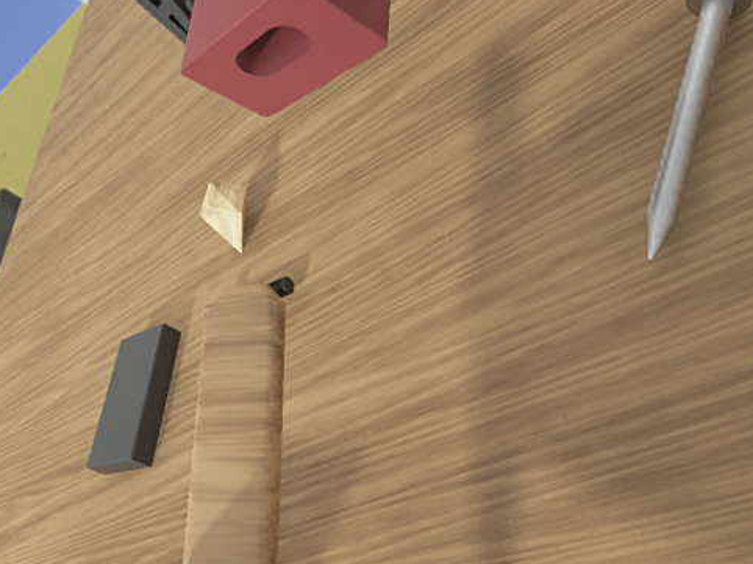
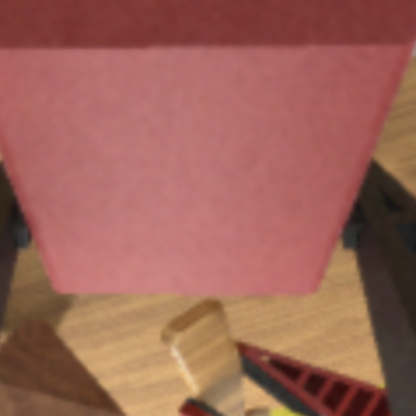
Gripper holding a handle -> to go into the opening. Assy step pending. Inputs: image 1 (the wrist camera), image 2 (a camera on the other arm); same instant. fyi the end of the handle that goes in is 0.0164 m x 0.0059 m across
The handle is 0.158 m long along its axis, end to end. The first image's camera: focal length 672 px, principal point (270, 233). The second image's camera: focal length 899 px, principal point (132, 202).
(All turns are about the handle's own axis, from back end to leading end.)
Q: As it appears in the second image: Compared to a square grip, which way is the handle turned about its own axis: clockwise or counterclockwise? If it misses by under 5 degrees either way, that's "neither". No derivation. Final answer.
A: Clockwise
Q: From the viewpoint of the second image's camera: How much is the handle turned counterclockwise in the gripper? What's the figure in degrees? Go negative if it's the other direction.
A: -23
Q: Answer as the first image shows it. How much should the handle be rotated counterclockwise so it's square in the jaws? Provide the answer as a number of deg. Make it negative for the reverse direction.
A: -23
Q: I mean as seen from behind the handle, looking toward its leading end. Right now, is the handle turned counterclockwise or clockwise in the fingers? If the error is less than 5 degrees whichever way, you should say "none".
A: Counterclockwise
